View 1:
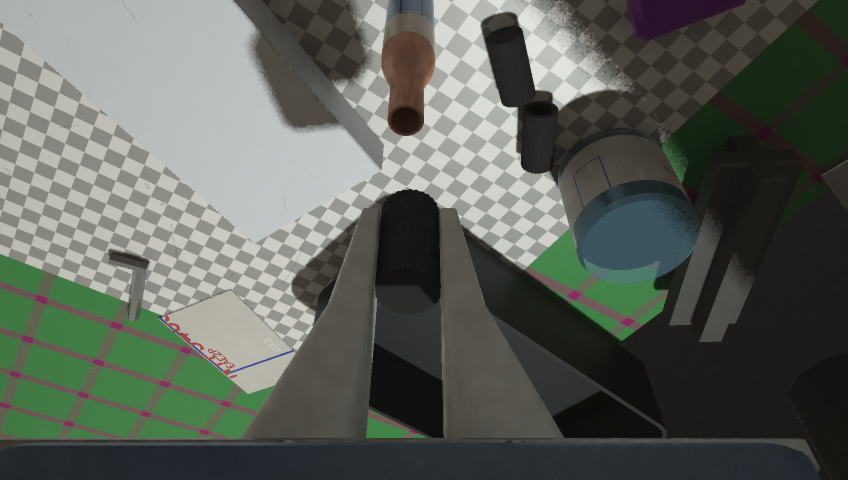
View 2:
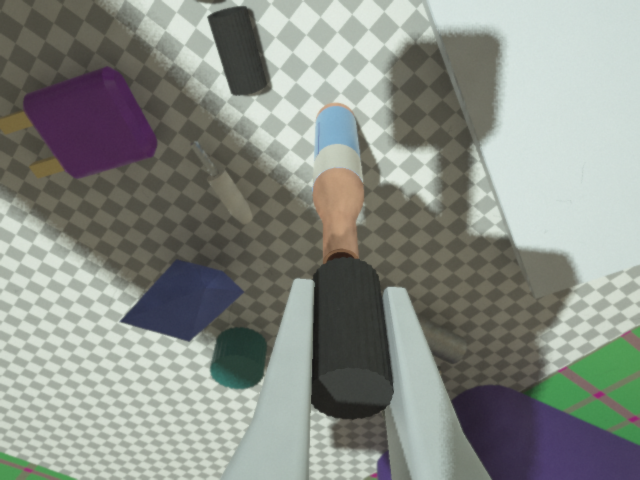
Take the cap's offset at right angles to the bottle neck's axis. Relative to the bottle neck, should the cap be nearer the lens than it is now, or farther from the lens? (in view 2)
Farther
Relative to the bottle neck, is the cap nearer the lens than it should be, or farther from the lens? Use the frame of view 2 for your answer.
Nearer
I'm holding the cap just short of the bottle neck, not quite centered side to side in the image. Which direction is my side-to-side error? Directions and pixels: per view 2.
Rightward.
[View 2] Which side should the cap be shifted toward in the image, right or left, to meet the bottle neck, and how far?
Left, 0.9 mm
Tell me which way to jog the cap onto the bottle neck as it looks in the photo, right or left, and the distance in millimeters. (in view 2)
Left, 0.9 millimeters
